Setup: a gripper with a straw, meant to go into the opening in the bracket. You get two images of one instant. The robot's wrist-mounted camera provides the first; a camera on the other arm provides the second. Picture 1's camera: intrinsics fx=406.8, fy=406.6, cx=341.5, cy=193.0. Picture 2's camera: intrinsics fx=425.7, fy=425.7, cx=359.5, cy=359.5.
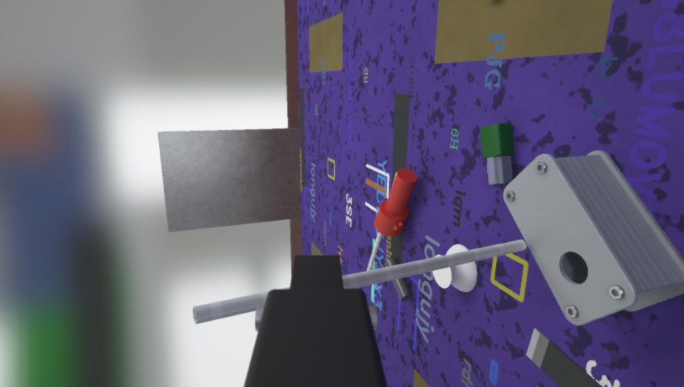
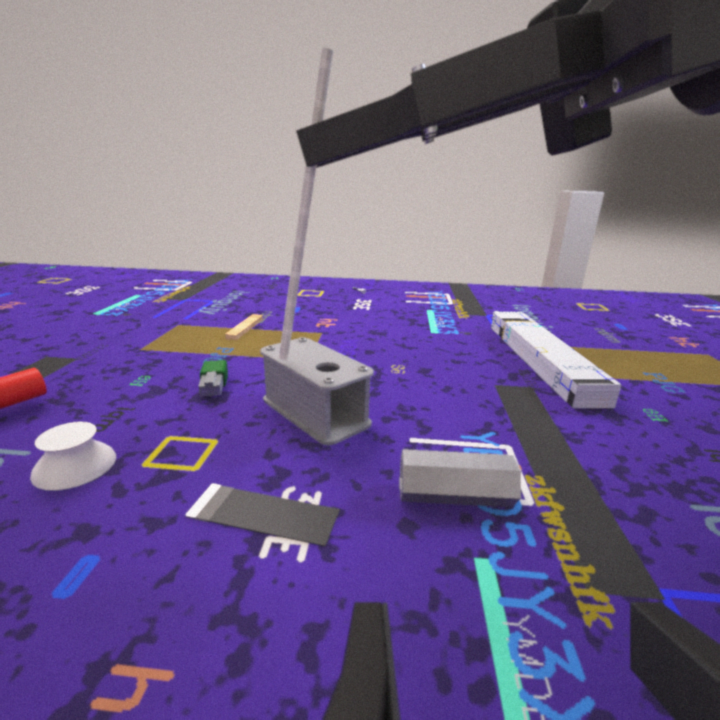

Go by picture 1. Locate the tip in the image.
(521, 245)
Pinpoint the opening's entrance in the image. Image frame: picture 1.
(573, 267)
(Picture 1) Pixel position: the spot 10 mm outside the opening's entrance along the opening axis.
(553, 271)
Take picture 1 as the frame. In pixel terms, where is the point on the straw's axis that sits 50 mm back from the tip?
(434, 263)
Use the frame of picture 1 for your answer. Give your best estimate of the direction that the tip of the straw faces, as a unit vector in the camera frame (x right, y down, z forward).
[0.86, -0.07, 0.50]
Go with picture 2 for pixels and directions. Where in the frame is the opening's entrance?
(327, 367)
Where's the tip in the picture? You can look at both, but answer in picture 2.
(283, 358)
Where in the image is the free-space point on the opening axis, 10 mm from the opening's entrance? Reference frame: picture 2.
(327, 348)
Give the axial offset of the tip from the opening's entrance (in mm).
3.1 mm
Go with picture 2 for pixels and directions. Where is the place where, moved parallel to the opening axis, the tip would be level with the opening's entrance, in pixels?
(283, 363)
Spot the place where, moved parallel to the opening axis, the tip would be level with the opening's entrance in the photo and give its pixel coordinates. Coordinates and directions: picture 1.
(527, 244)
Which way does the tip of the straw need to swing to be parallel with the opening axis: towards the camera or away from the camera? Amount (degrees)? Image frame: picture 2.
away, 1°
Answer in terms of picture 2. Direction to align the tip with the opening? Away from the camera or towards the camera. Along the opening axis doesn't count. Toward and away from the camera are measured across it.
towards
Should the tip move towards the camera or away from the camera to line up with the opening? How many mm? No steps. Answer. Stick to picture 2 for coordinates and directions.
towards, 5.8 mm
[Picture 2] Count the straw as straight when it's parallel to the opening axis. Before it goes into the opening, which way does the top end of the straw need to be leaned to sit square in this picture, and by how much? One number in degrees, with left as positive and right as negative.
10°
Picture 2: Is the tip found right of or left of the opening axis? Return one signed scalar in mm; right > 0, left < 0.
-22.4
